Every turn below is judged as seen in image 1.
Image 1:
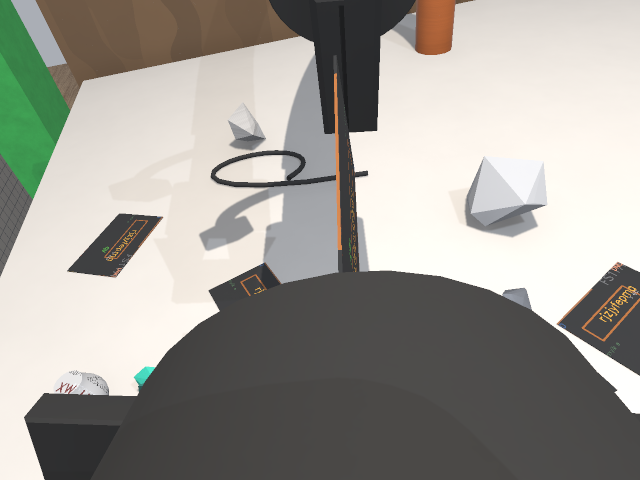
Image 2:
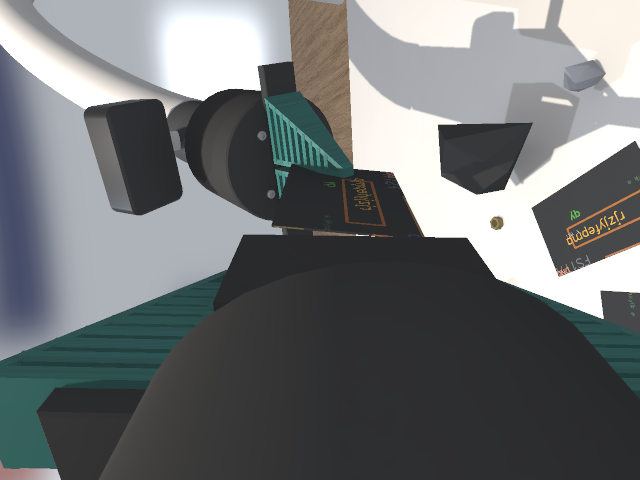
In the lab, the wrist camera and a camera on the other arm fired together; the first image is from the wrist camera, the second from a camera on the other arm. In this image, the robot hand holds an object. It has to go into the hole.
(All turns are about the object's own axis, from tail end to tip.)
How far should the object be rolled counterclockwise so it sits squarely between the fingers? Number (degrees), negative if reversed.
-10
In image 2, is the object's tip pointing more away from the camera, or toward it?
Toward
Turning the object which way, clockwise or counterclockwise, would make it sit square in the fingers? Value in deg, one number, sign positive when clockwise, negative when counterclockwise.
10
